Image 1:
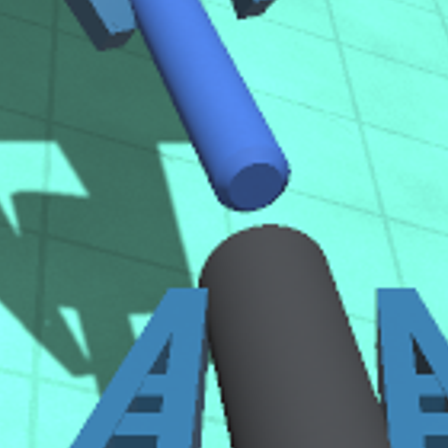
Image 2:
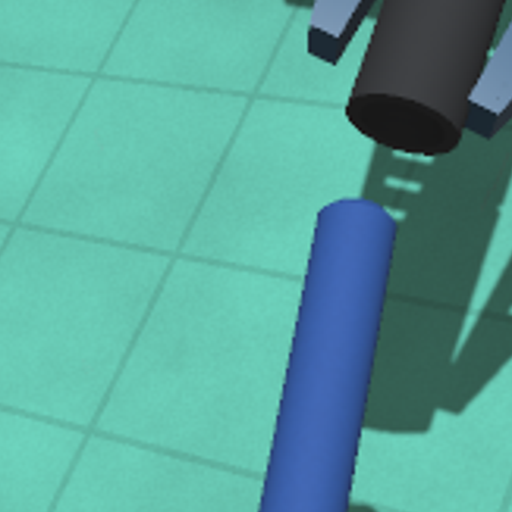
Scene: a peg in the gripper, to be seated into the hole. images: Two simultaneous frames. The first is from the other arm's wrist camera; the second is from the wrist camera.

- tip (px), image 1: (255, 186)
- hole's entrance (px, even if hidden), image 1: (264, 281)
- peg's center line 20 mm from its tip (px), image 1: (205, 86)
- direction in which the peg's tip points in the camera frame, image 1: [0.31, 0.48, -0.82]
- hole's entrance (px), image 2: (402, 125)
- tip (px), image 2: (359, 211)
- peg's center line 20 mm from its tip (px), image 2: (326, 387)
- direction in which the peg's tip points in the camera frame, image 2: [0.20, -0.90, 0.40]
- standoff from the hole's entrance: 12.5 mm
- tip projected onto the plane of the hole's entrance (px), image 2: (394, 108)
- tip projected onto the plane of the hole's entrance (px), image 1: (275, 251)

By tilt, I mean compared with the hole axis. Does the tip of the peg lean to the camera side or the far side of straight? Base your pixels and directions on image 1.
It leans to the far side, by 7.5°.

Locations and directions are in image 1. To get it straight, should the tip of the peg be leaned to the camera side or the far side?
Lean it 7.5° to the camera side.

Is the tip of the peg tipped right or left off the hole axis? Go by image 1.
right

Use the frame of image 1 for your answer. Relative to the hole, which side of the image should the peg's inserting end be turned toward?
Left

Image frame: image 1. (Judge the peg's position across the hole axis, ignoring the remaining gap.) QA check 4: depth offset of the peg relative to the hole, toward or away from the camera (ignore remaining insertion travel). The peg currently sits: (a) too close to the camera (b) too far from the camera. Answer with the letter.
a
